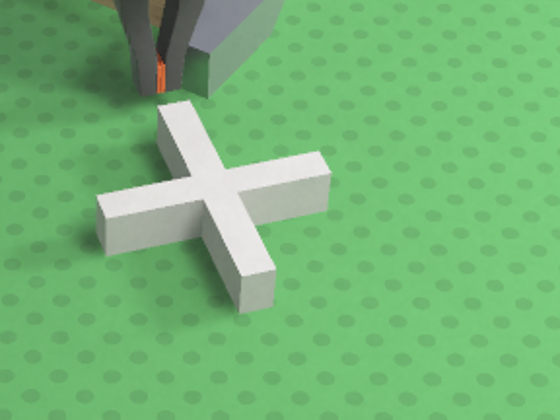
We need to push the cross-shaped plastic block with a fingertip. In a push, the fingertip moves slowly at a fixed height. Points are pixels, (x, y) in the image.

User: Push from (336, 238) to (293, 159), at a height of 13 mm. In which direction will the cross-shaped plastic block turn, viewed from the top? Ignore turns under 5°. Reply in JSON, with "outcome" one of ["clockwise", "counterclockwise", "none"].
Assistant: {"outcome": "counterclockwise"}
